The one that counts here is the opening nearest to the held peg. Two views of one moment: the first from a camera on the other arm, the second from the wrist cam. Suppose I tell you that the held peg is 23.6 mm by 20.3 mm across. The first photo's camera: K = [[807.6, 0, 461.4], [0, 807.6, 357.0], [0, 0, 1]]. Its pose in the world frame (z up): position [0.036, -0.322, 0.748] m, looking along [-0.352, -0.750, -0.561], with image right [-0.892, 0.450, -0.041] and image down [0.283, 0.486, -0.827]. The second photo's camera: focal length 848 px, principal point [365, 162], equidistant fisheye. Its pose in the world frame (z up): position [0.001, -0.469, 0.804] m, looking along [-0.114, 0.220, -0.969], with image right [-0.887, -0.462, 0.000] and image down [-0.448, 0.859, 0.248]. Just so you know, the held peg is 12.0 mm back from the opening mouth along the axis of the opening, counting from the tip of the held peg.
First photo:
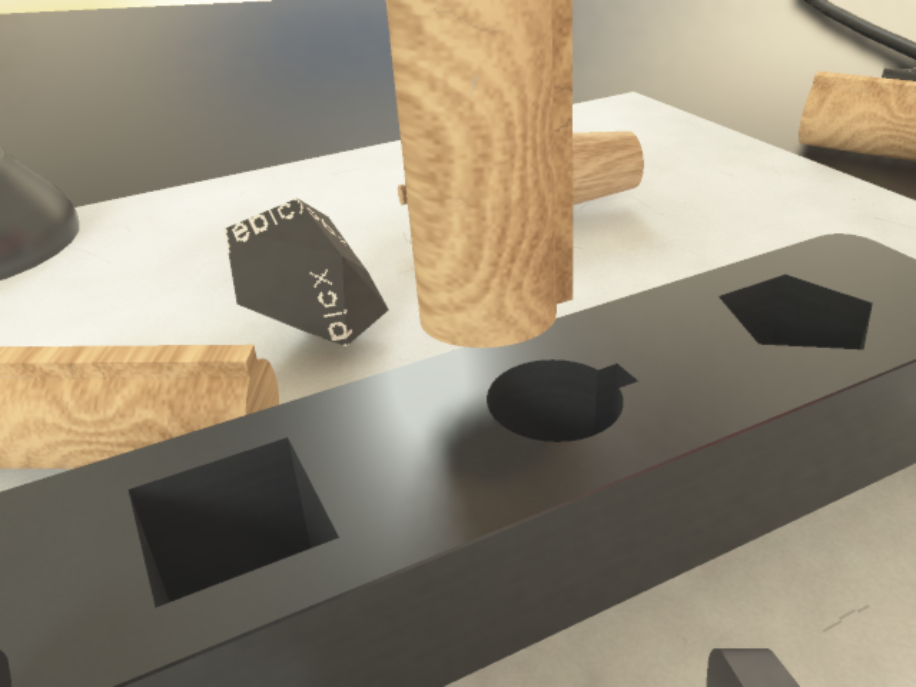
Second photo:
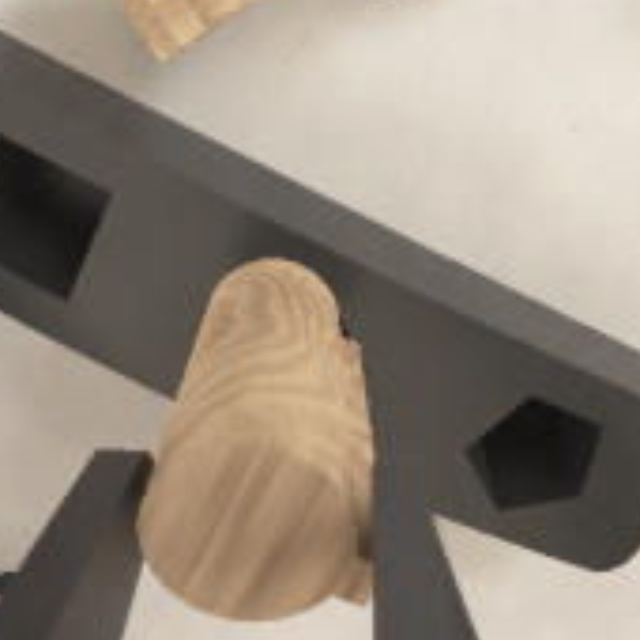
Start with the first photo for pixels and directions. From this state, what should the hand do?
Tilt the held peg's tail end 2° right and 5° to the near side, pivoting on its tip. Move the held peg 10.0 mm right and 4.4 mm to the near side. Then push it straight in.
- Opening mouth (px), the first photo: [554, 397]
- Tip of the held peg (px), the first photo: [488, 315]
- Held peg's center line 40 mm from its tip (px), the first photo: [470, 28]
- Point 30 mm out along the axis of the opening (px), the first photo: [559, 215]
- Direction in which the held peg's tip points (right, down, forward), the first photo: [0.07, 0.87, 0.48]
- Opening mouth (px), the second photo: [291, 350]
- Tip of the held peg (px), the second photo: [273, 322]
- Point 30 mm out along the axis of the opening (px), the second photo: [274, 446]
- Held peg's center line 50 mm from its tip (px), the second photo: [251, 497]
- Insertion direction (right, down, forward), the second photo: [0.00, -0.25, 0.97]
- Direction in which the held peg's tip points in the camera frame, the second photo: [-0.06, -0.17, 0.98]
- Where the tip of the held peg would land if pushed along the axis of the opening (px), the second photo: [280, 292]
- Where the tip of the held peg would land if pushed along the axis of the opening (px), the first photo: [489, 380]
